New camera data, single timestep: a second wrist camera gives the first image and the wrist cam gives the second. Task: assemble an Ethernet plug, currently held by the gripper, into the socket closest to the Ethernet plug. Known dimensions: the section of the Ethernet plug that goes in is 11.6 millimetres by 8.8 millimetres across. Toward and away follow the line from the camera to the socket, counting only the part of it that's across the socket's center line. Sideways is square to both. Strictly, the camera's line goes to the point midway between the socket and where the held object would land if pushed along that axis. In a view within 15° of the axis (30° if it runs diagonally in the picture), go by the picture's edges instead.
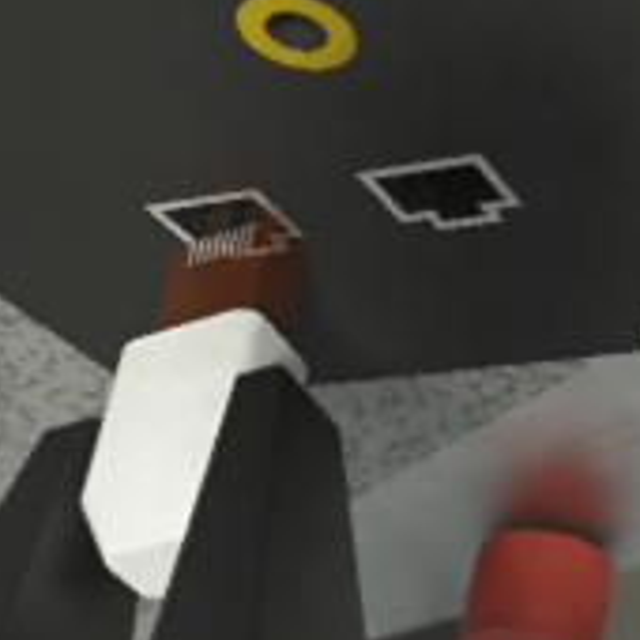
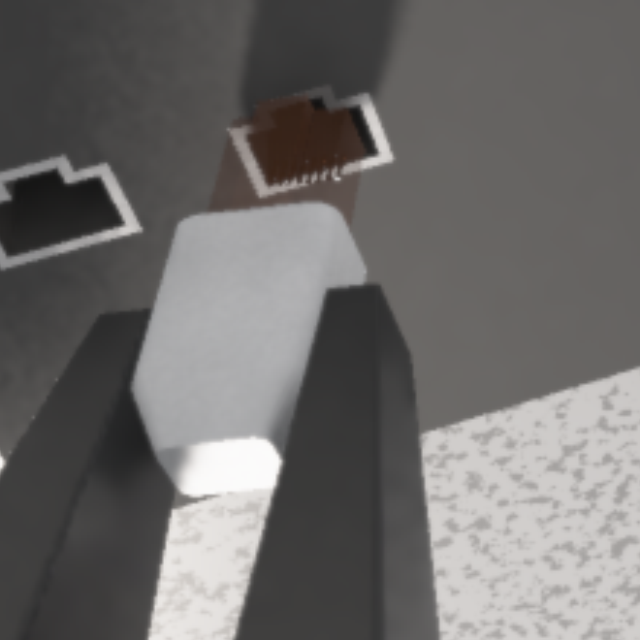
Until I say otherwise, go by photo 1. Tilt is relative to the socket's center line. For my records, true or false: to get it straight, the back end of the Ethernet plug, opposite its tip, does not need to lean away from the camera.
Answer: False

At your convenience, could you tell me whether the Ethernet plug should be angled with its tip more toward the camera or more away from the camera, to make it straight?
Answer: Toward

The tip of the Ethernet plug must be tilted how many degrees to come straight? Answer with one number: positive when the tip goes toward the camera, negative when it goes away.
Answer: +14°

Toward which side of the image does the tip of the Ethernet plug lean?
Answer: Left

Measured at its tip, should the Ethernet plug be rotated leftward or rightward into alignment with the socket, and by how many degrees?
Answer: Rightward, 4°

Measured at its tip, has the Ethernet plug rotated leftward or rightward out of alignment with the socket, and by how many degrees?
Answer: Leftward, 4°

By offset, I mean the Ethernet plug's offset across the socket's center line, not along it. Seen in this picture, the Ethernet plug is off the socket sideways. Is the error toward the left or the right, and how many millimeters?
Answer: Toward the right, 2.4 mm

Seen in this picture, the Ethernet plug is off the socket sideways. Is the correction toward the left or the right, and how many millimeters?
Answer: Toward the left, 2.4 mm

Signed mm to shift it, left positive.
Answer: 2.4 mm

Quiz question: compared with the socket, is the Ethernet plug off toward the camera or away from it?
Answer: Away from it
